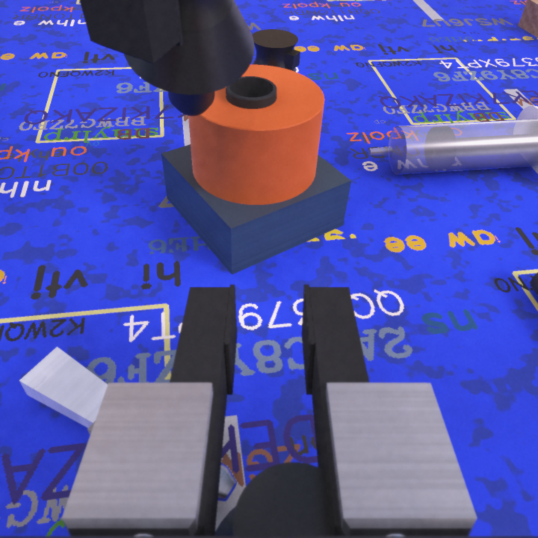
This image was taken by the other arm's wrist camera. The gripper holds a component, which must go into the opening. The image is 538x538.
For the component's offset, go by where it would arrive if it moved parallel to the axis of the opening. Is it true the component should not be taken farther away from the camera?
No
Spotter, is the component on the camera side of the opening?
Yes
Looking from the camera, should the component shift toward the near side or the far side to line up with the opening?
Far side
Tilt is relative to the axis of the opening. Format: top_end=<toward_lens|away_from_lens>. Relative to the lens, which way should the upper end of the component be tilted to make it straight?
top_end=away_from_lens
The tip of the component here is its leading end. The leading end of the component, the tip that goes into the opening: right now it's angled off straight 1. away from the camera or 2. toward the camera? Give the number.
1
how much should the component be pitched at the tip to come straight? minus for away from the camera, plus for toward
+22.0°
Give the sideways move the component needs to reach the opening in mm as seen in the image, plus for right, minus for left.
+19.3 mm
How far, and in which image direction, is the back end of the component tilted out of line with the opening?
2.5° to the right
